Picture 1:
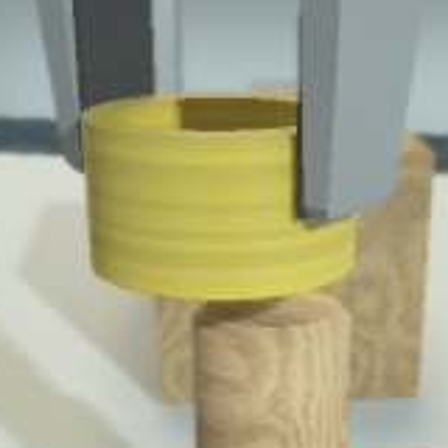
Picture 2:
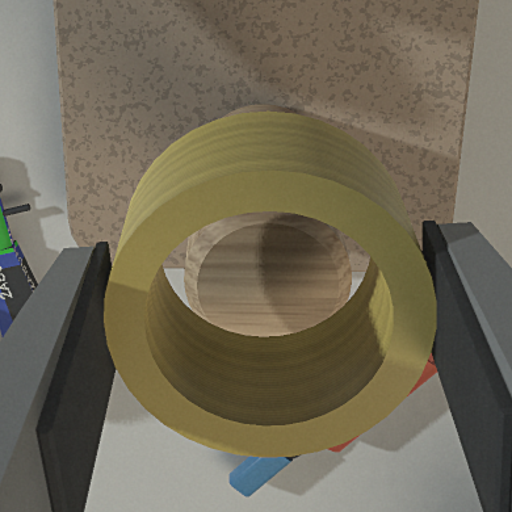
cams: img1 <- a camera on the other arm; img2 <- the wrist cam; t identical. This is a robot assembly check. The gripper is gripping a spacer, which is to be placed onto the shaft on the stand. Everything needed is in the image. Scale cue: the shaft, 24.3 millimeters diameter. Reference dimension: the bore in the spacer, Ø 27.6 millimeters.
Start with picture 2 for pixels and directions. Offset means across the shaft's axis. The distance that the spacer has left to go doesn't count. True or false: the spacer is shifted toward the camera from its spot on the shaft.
True
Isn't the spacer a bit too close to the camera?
Yes
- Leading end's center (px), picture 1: (222, 262)
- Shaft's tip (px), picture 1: (271, 305)
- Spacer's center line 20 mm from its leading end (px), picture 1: (220, 113)
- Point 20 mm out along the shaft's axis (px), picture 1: (272, 169)
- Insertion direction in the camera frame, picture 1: [0.00, 0.88, 0.47]
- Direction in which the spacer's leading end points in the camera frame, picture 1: [0.00, 0.88, 0.48]
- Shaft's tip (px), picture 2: (267, 287)
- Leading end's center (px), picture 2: (264, 245)
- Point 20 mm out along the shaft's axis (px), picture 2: (271, 363)
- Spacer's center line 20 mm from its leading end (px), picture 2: (267, 324)
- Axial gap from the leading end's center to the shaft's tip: 9.0 mm
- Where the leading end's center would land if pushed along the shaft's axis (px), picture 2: (263, 217)
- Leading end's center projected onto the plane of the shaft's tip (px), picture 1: (223, 323)
